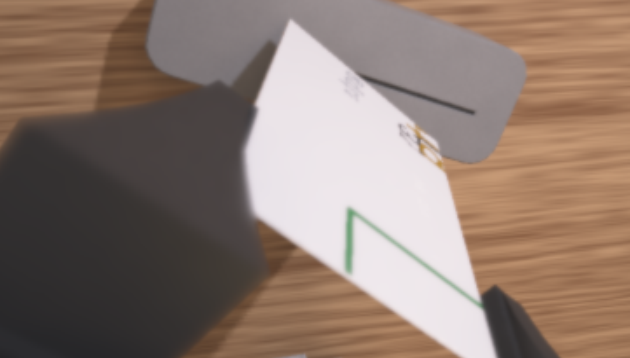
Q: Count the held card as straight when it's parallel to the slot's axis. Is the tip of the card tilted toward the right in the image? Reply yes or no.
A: yes
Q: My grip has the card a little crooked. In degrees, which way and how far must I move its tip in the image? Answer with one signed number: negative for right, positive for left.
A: 8°
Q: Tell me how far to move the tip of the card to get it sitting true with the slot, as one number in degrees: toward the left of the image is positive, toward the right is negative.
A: 8°
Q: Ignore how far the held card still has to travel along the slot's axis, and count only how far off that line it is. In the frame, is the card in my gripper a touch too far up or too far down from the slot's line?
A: up
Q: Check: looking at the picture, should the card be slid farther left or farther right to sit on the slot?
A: Farther right
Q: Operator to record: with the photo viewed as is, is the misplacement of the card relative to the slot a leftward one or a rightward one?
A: Leftward
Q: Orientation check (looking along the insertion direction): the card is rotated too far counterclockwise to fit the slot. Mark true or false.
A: False
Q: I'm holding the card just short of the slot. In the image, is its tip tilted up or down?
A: Up
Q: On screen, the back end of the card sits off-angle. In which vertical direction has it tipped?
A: Down
